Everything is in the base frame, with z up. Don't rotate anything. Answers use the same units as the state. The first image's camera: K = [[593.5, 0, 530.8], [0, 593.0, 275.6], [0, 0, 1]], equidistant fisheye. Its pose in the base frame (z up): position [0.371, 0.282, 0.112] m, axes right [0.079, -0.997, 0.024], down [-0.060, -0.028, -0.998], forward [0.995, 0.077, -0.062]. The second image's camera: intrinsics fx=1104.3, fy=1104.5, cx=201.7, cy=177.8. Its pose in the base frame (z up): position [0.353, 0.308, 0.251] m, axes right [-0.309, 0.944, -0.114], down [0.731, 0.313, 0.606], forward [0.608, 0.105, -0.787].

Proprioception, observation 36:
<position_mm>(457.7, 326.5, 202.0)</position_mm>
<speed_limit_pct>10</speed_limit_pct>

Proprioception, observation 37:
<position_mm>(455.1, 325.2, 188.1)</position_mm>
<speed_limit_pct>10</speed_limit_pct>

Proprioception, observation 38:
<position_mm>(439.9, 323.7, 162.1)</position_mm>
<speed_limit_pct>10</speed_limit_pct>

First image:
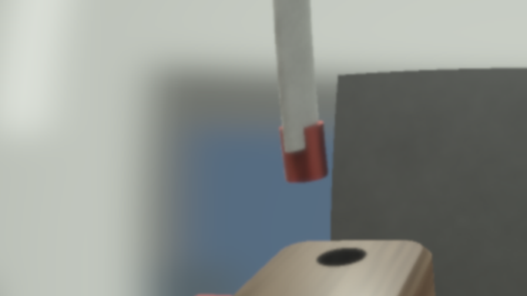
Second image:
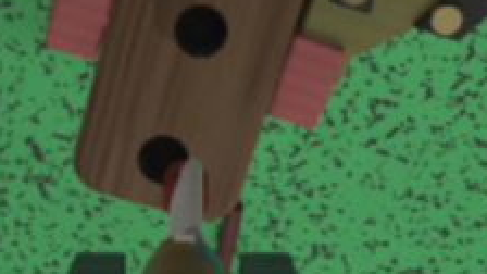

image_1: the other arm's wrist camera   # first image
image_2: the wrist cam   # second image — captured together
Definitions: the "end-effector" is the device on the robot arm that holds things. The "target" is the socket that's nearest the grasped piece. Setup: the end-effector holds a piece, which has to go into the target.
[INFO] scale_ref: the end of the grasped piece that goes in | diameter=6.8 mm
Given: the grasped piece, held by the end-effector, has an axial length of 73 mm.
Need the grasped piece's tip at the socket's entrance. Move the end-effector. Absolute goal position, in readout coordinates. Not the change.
(446.9, 320.5, 149.8)

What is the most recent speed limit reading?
10%
